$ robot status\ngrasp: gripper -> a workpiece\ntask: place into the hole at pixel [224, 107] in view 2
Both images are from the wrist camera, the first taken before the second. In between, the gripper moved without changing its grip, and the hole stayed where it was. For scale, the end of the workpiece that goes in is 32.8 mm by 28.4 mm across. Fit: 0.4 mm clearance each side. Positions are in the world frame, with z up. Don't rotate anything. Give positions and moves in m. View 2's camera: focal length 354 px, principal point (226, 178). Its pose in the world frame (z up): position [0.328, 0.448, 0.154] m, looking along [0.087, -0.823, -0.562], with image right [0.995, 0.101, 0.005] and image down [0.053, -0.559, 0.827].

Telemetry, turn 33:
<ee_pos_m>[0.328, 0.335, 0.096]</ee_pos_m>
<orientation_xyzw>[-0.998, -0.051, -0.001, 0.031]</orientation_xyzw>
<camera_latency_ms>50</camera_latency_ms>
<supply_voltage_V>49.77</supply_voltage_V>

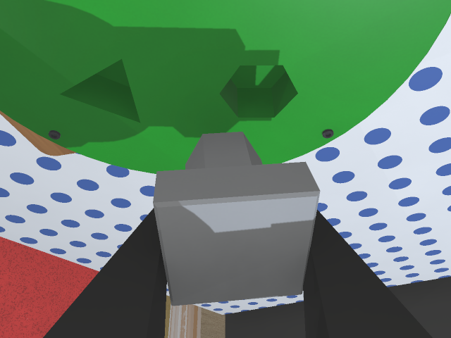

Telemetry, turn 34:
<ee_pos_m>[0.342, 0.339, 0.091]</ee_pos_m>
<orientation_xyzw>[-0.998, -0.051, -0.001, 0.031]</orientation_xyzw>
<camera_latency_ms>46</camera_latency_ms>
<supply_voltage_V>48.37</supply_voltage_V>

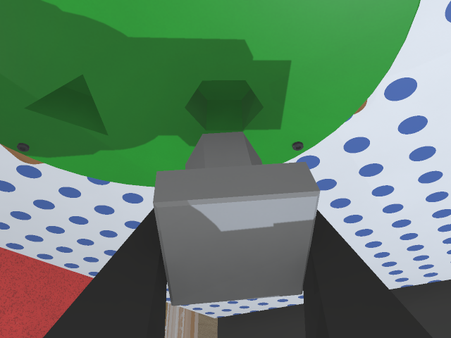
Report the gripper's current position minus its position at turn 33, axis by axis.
[0.014, 0.004, -0.005]
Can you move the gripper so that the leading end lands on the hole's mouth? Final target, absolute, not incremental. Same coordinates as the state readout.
[0.341, 0.353, 0.073]
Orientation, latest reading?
[-0.998, -0.051, -0.001, 0.031]
